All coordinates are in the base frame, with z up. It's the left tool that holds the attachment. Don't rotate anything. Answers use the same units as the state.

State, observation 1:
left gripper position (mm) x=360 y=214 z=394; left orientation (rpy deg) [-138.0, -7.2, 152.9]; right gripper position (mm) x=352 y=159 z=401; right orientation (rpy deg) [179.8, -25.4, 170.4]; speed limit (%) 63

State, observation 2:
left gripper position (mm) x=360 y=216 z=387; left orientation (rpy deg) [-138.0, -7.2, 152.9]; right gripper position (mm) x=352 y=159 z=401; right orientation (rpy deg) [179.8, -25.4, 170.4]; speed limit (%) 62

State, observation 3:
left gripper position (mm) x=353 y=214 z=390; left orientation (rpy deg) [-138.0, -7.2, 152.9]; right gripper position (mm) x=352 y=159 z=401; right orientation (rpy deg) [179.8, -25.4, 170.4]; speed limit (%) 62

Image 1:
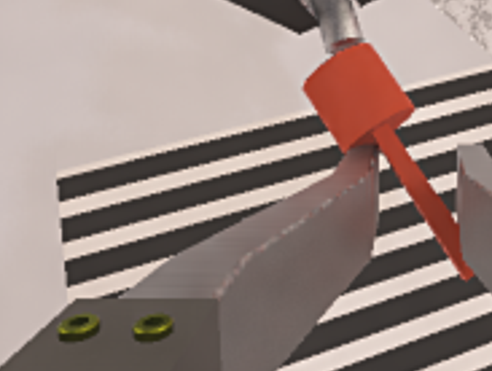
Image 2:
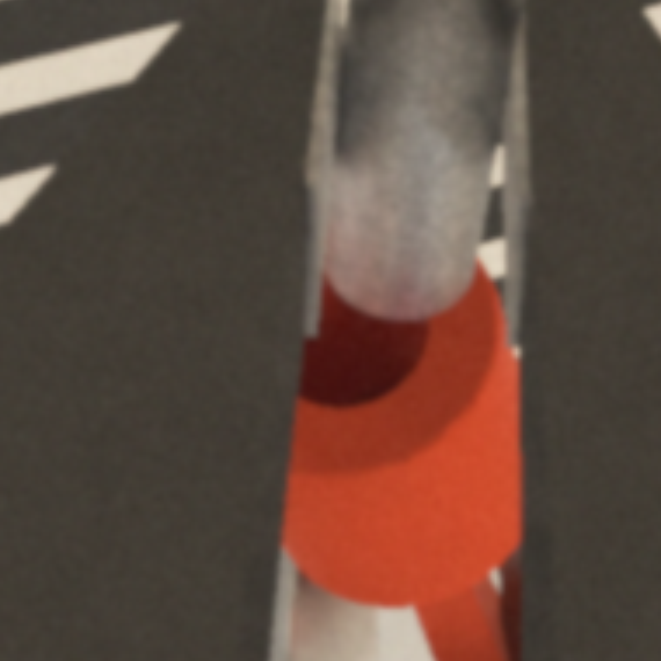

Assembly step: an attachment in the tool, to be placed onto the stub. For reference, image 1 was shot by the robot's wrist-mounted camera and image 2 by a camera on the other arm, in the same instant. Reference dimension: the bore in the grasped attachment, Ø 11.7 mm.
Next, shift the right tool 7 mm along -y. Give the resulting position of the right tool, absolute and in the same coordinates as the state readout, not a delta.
x=352 y=152 z=401
